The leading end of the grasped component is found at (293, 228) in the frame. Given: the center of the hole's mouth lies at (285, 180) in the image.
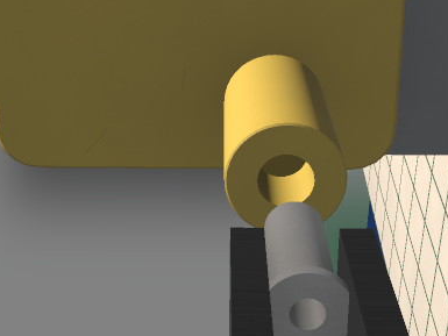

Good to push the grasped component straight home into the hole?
Yes. It's lined up and straight, so push it straight in.
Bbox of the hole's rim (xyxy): [257, 154, 314, 206]
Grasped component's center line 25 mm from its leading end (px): (306, 306)
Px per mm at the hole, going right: 5.0
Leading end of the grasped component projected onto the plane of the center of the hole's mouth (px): (286, 179)
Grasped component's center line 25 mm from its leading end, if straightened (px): (305, 306)
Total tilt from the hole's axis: 0 deg
